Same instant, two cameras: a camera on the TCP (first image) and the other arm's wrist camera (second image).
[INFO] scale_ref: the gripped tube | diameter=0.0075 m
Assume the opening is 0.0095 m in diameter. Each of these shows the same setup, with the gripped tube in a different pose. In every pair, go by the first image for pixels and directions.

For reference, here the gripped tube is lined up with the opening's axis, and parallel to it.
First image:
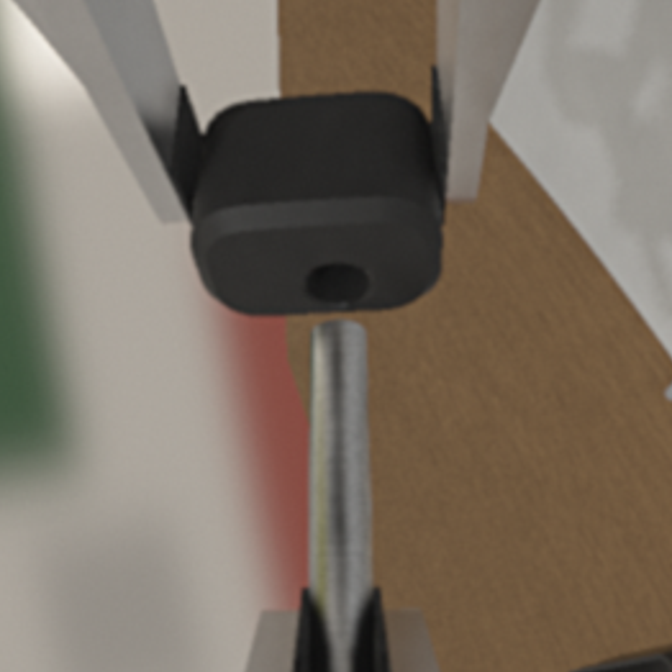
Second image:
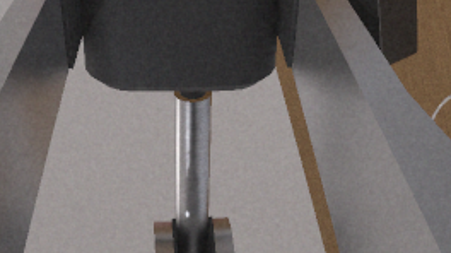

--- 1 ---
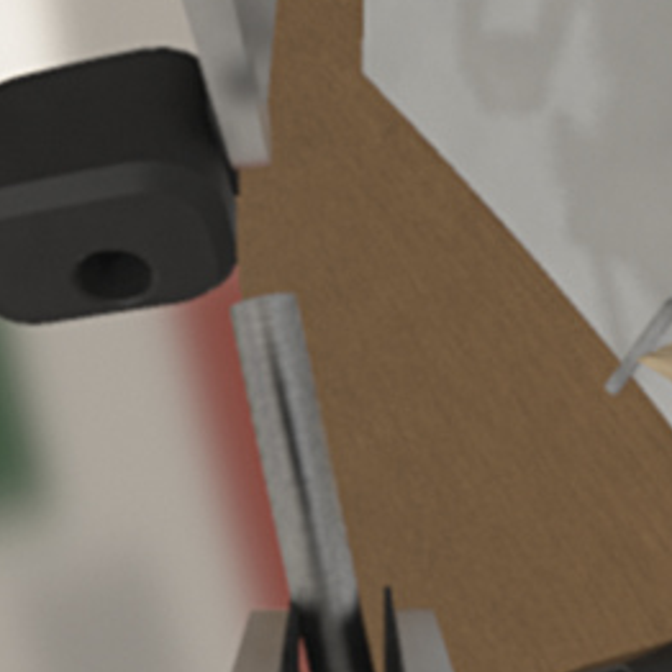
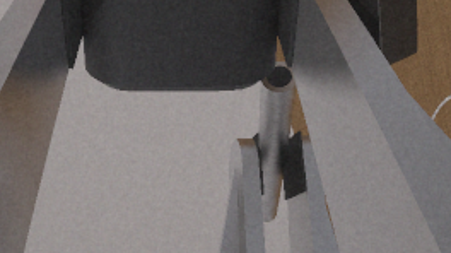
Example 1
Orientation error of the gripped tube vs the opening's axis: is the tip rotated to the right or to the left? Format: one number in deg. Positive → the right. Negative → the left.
-12

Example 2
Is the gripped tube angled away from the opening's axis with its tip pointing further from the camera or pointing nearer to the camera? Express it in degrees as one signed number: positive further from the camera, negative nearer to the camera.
-27
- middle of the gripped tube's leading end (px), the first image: [262, 302]
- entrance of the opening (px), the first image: [114, 279]
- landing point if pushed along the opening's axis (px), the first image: [260, 262]
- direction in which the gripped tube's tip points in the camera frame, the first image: [-0.21, -0.98, -0.02]

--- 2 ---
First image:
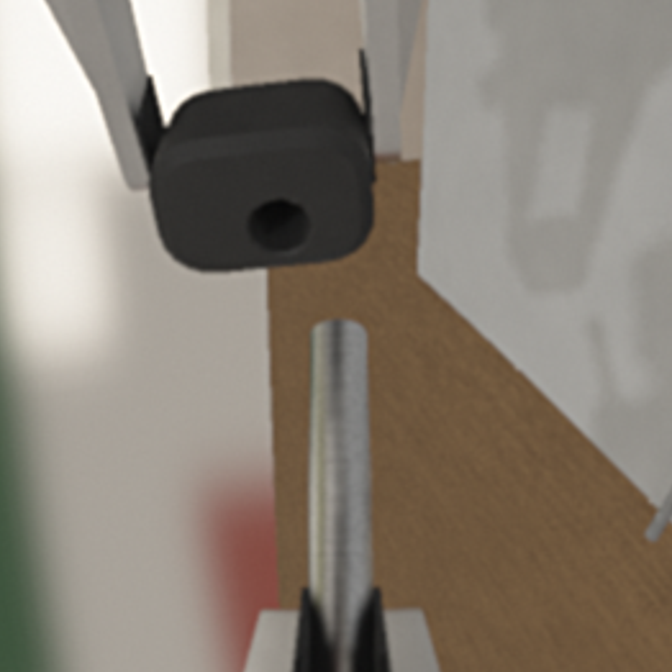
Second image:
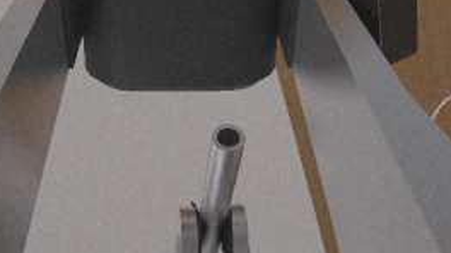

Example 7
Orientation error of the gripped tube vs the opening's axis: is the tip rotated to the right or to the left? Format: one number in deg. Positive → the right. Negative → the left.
1

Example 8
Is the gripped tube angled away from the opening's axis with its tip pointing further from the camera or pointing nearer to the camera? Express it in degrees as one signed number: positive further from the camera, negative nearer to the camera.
-19
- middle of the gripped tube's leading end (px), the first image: [338, 335]
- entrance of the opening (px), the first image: [280, 227]
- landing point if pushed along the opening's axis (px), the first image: [333, 245]
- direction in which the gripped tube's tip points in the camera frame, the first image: [0.00, -0.90, 0.44]

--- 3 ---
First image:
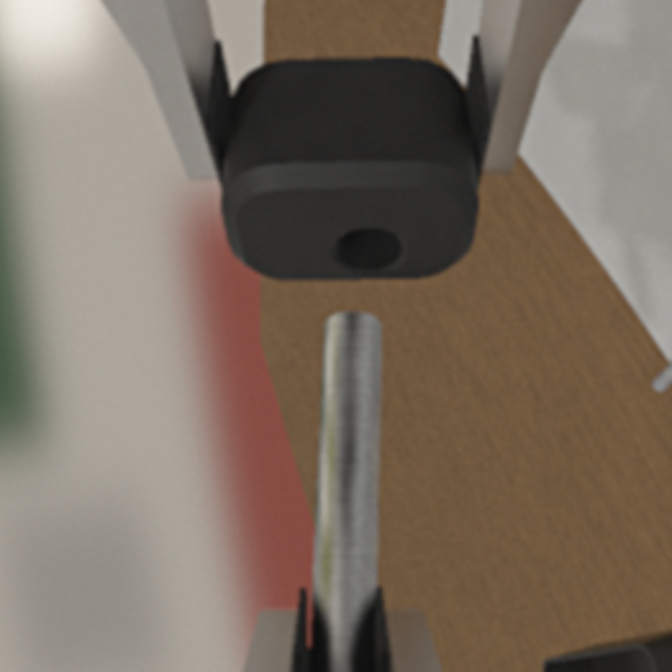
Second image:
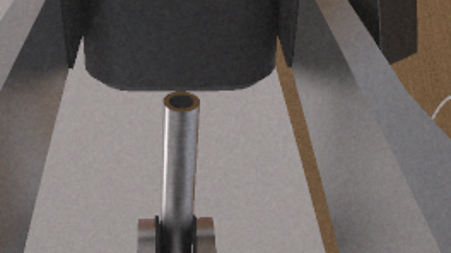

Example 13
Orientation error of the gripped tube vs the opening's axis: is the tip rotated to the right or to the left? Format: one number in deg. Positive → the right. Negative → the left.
2

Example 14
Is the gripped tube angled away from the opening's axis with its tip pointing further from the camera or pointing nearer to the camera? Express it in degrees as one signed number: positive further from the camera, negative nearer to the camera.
-3
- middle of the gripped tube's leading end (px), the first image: [353, 326]
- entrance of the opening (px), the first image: [368, 252]
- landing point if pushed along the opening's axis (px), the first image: [352, 258]
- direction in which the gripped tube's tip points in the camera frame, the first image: [0.04, -0.93, 0.38]

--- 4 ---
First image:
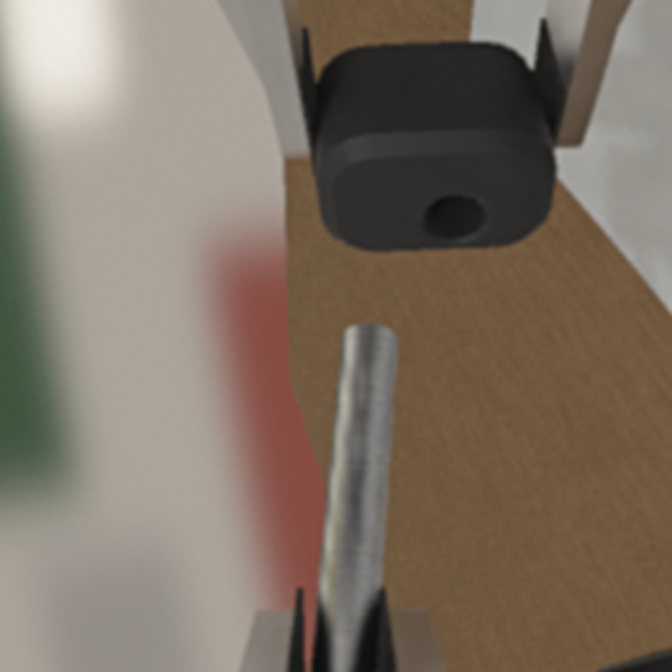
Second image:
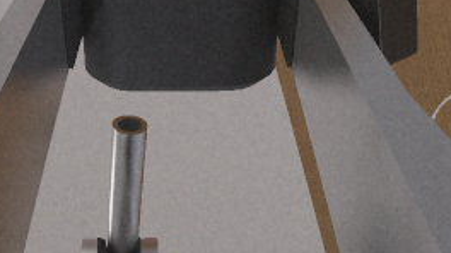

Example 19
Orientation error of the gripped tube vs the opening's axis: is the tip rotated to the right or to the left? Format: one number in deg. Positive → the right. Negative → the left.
5
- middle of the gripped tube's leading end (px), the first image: [370, 340]
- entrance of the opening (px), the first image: [455, 220]
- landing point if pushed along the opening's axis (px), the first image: [366, 238]
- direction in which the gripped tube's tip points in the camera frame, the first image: [0.09, -0.88, 0.46]

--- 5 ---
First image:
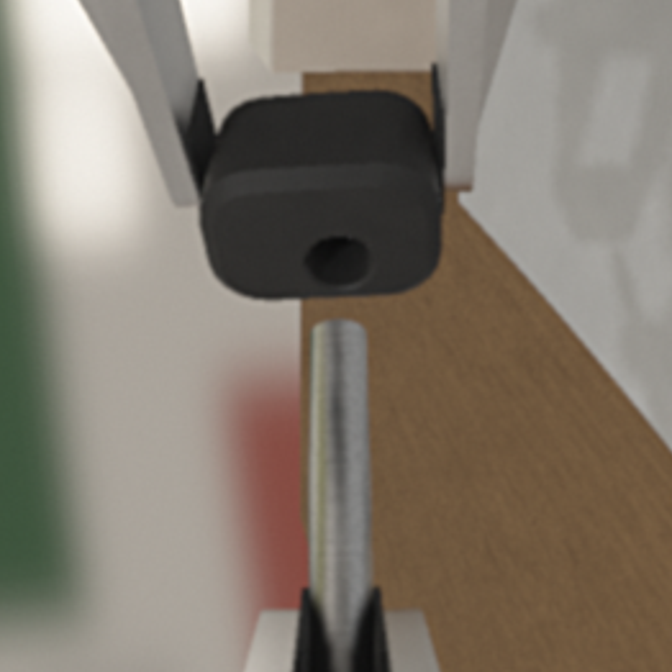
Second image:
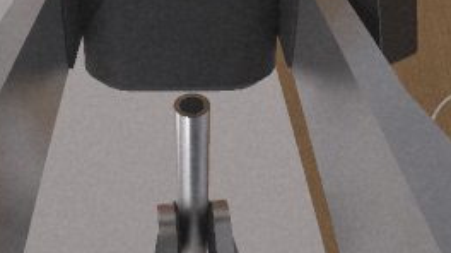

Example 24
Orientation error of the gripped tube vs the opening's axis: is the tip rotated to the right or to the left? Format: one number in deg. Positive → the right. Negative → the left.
-2

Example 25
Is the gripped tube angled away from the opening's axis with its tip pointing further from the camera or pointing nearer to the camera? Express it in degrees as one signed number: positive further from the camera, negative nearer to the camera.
-11
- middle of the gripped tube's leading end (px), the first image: [338, 335]
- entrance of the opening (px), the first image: [339, 263]
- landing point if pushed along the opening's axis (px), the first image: [340, 273]
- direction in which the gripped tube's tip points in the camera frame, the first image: [0.00, -0.90, 0.44]
